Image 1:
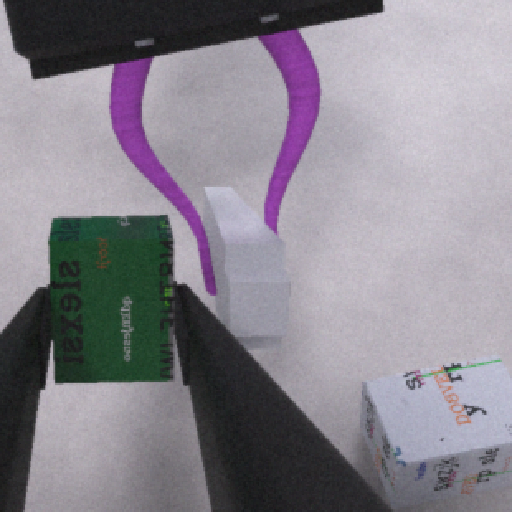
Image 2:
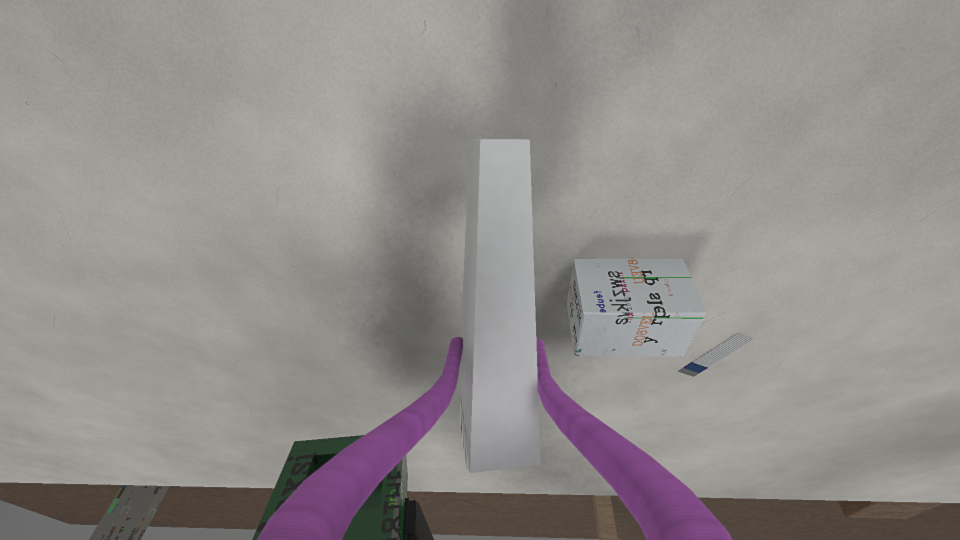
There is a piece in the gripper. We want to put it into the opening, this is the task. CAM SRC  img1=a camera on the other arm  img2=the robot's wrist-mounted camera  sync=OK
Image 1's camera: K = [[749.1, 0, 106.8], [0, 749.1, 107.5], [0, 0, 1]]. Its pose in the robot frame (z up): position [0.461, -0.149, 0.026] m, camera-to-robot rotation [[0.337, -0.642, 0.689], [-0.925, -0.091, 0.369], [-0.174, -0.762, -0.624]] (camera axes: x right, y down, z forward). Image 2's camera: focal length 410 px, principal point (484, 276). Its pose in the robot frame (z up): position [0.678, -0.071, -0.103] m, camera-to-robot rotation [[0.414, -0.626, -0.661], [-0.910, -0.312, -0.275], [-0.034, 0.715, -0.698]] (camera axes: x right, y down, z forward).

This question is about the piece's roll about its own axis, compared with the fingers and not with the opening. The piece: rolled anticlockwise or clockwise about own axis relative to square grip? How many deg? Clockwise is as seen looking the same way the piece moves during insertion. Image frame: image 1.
anticlockwise, 10°
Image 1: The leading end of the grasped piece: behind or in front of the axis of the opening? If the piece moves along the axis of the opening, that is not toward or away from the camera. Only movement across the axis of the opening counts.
behind
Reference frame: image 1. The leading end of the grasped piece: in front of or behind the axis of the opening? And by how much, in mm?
behind, 14 mm
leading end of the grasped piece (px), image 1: (258, 309)
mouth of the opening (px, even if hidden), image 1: (116, 294)
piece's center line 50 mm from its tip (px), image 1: (228, 238)
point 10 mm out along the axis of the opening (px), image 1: (116, 278)
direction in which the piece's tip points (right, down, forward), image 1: [0.00, 0.21, -0.98]
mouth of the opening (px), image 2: (344, 479)
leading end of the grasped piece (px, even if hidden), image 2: (494, 444)
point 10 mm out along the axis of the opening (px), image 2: (339, 446)
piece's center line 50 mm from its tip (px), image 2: (495, 266)
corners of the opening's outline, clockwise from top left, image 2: (313, 455), (386, 448), (379, 507), (291, 517)
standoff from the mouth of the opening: 1 mm
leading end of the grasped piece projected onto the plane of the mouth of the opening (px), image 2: (493, 447)
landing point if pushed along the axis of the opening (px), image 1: (259, 311)
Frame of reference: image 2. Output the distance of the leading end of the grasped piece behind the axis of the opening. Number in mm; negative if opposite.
+4
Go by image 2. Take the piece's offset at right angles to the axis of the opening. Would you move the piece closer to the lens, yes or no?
Yes
